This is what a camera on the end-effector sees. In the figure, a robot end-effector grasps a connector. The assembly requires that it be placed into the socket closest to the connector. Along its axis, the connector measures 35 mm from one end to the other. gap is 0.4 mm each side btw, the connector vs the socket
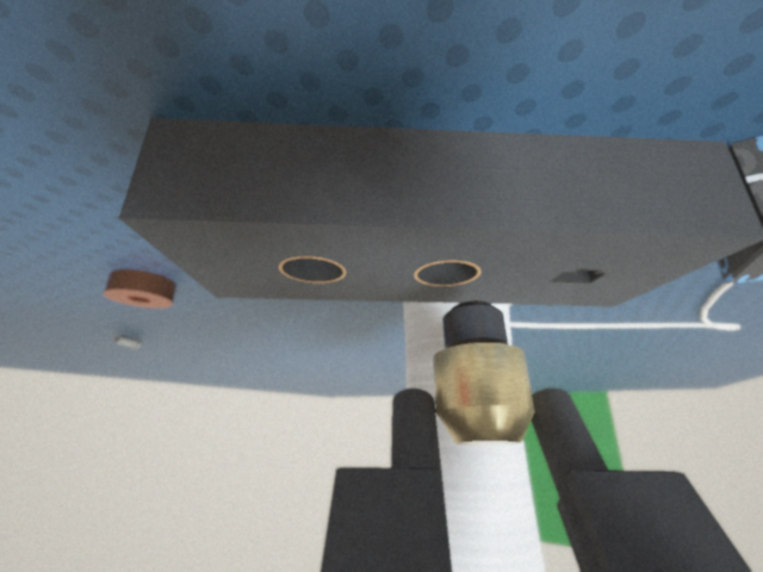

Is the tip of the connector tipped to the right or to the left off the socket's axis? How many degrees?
Left, 1°

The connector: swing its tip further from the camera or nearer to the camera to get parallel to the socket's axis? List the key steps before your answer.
If it were straight, the connector would be seen about 73° from end-on
It's seen about 67° from end-on
Its tail end leans 73 - 67 = 6° nearer to the camera, so its tip points further from the camera
Answer: Nearer
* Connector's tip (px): (471, 309)
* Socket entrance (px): (447, 274)
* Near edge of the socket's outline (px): (445, 262)
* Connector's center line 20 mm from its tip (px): (479, 379)
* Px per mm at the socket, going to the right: 3.4
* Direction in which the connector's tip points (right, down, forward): [0.01, -0.89, 0.46]
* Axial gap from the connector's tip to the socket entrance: 10.8 mm
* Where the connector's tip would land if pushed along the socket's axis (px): (468, 274)
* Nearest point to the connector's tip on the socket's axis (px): (449, 308)
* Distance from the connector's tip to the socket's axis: 6.5 mm
